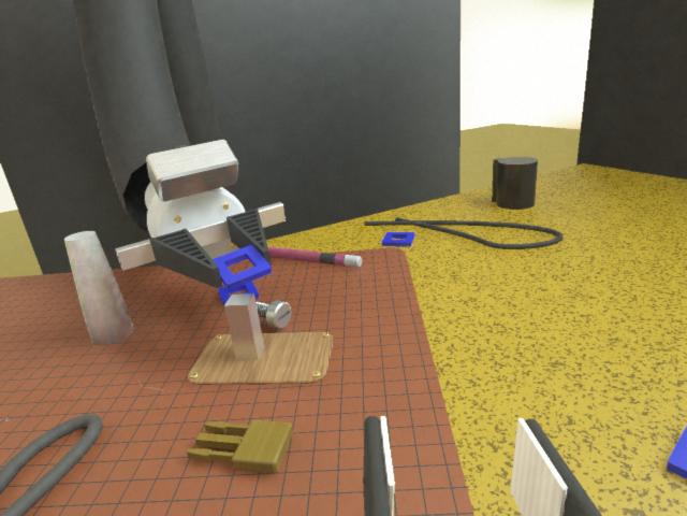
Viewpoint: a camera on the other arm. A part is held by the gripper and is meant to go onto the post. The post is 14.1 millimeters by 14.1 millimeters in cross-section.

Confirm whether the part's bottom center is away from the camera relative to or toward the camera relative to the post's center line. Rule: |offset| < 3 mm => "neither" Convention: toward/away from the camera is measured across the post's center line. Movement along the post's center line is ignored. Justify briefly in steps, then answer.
Bottom at (241, 269), post at (239, 299)
Gap along the axis ≈ 14.9 mm
Pushed straight on, it lands at (245, 291)
Its miss has a component of 7.0 px away from the camera
Scale that way ≈ 0.7 px/mm
Offset = 7.0 / 0.7 = 10.0 mm
=> Away

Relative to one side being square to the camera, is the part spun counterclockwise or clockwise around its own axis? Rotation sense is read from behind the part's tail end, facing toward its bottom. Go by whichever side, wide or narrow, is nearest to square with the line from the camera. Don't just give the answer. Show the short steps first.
Across its bottom, its midline runs from (219, 277) to (262, 261)
Square to the camera, that would run from (217, 273) to (264, 265)
So it's rolled about 17° counterclockwise
=> Counterclockwise

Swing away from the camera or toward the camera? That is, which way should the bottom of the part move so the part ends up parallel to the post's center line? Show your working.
Bottom at (241, 269)
10 mm back along its center line: (238, 256)
If it were straight, that would be at (238, 254)
The difference has a component of 1.5 px toward the camera
At about 0.59 px/mm, that's 1.5 / 0.59 = 2.5 mm
Its tail end leans asin(2.5 / 10) = 14° that way, so its bottom points away from the camera
=> Toward

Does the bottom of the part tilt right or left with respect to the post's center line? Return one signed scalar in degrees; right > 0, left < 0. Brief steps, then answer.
Bottom at (241, 269)
10 mm back along its center line: (238, 256)
If it were straight, that would be at (238, 254)
The difference has a component of 0.0 px right
At about 1.71 px/mm, that's 0.0 / 1.71 = 0.0 mm
Its tail end leans asin(0.0 / 10) = 0° that way
=> 0

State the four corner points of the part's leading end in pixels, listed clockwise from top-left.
(210, 265), (252, 250), (272, 272), (228, 290)

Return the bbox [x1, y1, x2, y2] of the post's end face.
[224, 293, 254, 305]

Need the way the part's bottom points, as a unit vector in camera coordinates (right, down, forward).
[0.02, 0.80, 0.60]

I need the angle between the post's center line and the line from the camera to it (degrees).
64 degrees

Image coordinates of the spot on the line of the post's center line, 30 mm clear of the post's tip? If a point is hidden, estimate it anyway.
(230, 253)

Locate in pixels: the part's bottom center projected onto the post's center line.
(234, 277)

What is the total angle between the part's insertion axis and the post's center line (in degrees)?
15 degrees
